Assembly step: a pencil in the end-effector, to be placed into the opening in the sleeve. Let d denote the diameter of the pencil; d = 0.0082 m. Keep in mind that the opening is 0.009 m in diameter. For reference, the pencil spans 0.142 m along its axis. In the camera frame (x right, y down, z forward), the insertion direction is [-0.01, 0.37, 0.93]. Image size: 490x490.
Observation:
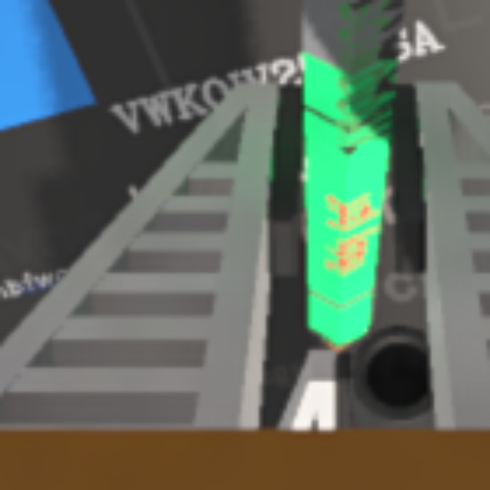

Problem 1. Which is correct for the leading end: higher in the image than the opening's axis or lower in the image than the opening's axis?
higher
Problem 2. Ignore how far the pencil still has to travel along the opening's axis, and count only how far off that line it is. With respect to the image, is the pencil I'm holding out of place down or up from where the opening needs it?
up
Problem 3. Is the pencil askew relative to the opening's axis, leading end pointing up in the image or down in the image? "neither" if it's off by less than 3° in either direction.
neither
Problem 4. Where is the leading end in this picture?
(337, 350)
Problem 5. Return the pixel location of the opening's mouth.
(400, 373)
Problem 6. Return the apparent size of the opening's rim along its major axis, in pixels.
67 px
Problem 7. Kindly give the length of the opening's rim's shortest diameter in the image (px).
66 px
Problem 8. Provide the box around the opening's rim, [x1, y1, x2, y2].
[367, 341, 433, 406]
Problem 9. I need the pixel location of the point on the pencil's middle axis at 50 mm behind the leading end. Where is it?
(342, 237)
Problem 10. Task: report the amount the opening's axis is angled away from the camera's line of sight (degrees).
13°
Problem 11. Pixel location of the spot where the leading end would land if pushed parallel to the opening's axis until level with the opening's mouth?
(337, 352)
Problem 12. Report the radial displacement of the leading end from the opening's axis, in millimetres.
9 mm
